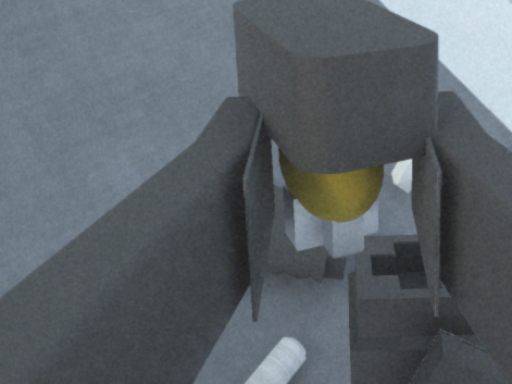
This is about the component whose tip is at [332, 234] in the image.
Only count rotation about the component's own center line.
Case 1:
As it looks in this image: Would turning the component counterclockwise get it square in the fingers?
No
